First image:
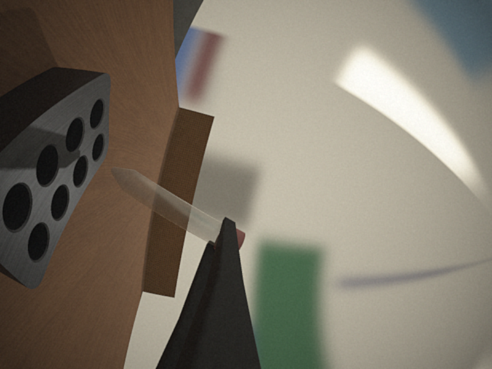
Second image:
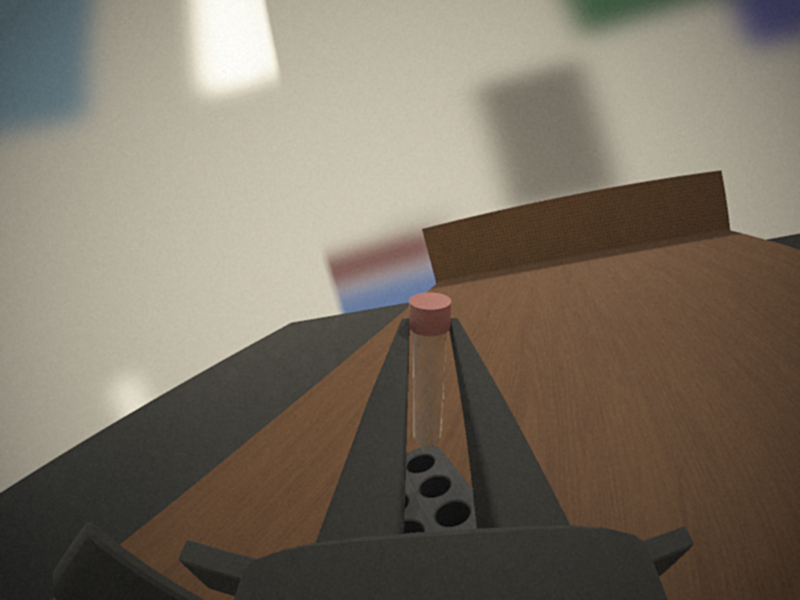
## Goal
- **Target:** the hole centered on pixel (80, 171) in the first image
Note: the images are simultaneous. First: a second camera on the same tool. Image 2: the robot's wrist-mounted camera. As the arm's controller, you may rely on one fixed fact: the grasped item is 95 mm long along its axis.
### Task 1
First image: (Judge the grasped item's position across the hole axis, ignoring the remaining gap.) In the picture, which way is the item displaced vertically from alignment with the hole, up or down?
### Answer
Up
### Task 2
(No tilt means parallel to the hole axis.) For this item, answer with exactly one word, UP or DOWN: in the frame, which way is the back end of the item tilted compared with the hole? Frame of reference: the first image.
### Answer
DOWN
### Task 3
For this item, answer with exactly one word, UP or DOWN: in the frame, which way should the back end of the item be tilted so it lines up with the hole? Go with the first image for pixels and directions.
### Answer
UP
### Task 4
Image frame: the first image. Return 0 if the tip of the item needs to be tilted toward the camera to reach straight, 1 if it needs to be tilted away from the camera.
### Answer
0
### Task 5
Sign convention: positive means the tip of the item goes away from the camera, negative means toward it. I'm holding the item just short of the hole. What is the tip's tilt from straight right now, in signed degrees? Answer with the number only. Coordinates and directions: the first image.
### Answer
4
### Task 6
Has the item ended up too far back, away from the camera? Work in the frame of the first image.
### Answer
Yes
